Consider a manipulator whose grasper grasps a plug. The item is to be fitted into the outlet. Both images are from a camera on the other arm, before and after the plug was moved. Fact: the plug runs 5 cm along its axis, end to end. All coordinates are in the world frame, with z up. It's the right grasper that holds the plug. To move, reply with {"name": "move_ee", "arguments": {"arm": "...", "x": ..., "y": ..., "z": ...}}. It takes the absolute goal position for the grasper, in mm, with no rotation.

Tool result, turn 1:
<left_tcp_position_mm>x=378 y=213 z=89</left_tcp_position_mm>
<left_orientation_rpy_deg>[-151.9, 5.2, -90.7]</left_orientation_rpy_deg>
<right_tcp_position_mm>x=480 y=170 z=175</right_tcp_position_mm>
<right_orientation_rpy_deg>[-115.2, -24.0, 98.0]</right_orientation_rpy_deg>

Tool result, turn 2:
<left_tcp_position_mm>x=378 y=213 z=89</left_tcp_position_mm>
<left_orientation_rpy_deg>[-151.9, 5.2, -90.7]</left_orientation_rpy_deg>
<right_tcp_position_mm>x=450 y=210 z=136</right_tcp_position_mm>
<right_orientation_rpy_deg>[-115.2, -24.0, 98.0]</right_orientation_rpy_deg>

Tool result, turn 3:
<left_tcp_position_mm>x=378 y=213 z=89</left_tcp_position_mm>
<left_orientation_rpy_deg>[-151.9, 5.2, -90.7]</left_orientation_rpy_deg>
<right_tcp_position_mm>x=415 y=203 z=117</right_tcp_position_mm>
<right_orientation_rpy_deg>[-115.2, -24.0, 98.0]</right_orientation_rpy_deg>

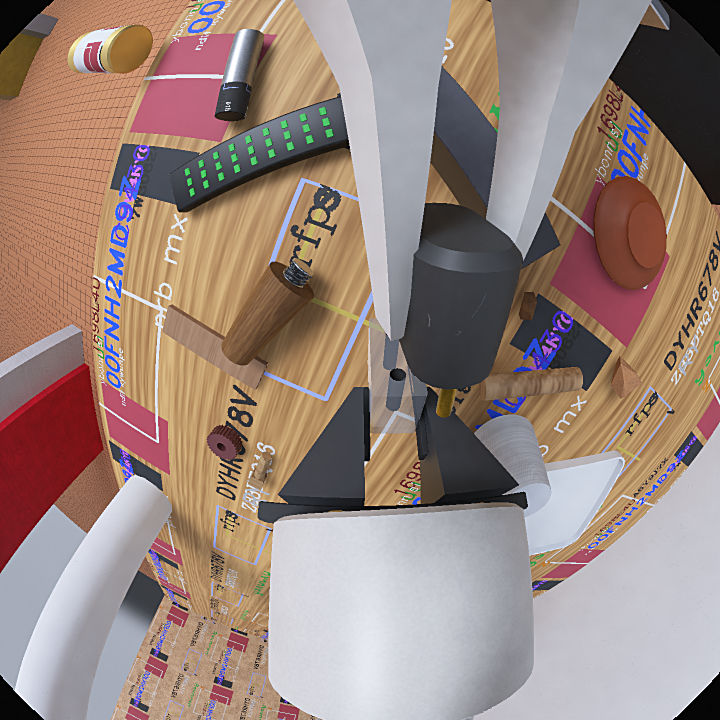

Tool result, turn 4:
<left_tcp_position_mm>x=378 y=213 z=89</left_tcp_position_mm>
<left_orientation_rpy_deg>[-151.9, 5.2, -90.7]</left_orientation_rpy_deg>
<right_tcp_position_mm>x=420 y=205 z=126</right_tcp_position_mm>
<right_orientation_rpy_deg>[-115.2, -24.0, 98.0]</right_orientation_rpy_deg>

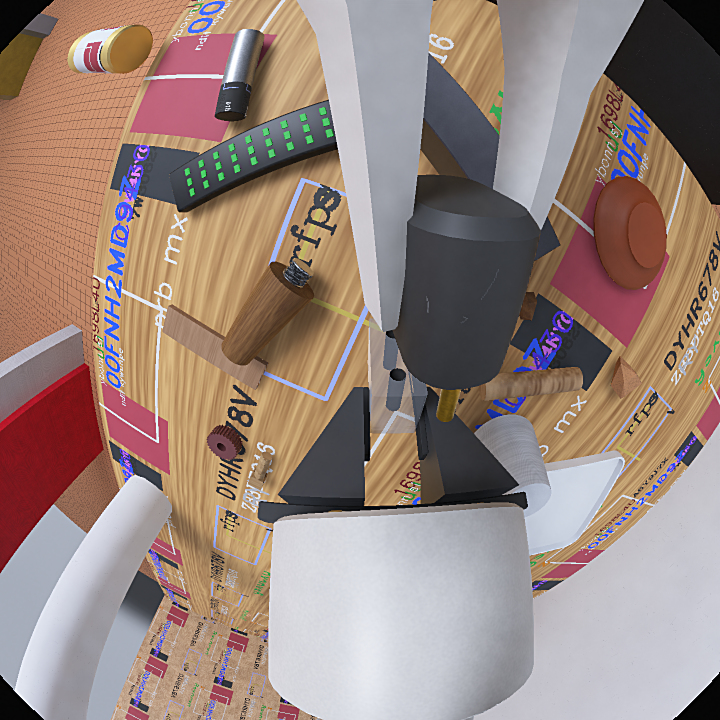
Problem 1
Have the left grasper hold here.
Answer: {"name": "move_ee", "arguments": {"arm": "left", "x": 378, "y": 213, "z": 89}}
